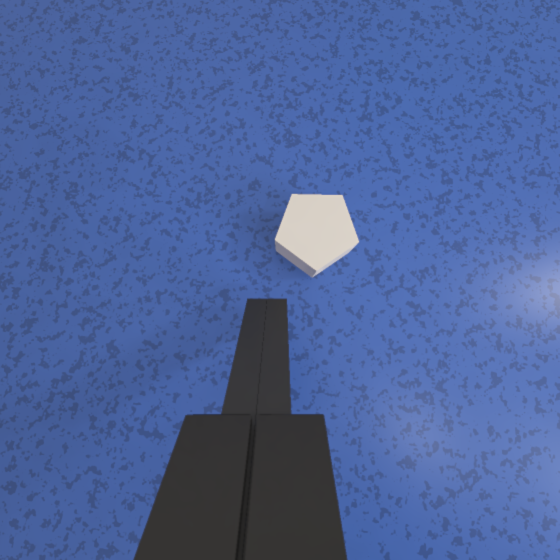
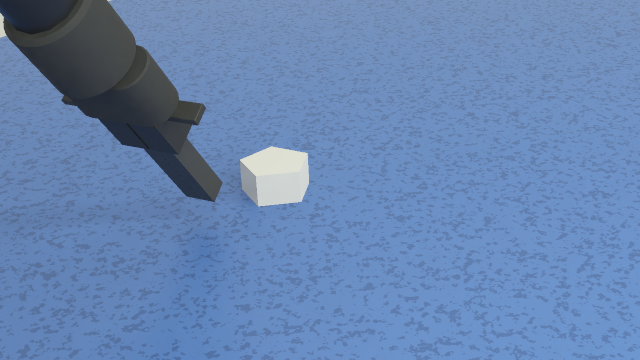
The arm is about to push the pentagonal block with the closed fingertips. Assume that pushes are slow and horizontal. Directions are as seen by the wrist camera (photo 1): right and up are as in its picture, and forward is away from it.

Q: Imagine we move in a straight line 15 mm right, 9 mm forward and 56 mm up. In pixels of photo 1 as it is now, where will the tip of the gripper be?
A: (290, 226)

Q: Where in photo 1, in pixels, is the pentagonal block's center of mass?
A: (314, 234)

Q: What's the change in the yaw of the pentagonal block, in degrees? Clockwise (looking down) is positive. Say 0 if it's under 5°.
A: 30

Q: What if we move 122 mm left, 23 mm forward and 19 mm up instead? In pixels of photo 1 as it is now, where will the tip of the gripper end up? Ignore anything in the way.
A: (105, 280)

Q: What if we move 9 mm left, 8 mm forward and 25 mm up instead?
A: (254, 272)

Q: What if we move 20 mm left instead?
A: (237, 309)

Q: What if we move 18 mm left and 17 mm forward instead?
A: (243, 306)
